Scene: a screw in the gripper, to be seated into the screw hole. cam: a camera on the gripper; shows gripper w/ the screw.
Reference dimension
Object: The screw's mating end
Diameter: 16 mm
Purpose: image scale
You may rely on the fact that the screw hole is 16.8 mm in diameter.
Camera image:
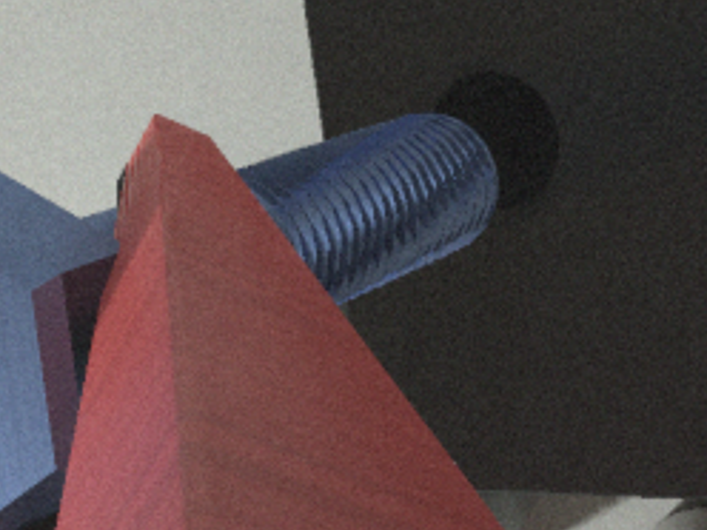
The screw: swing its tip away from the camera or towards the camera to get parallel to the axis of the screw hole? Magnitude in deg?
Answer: Towards, 1°
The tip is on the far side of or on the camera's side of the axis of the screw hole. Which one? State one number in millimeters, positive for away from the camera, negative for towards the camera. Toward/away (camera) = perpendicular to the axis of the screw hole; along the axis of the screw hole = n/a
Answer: -1.7
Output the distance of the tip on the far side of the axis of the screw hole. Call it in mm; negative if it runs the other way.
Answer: -1.7
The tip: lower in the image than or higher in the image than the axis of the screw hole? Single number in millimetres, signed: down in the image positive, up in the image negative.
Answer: 2.0
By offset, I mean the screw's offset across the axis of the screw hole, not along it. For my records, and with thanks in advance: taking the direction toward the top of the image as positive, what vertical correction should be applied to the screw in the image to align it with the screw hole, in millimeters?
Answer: +2.0 mm
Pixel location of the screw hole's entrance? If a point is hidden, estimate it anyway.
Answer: (486, 143)
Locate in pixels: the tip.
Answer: (435, 180)
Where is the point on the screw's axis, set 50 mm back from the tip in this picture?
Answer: (206, 269)
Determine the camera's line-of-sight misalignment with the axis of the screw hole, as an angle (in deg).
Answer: 25°
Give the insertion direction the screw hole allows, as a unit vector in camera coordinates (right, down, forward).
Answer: [0.57, -0.15, 0.81]
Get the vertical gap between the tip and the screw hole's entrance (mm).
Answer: 19.3 mm
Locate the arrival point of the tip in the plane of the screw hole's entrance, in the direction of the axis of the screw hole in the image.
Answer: (504, 153)
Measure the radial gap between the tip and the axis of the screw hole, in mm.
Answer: 2.6 mm
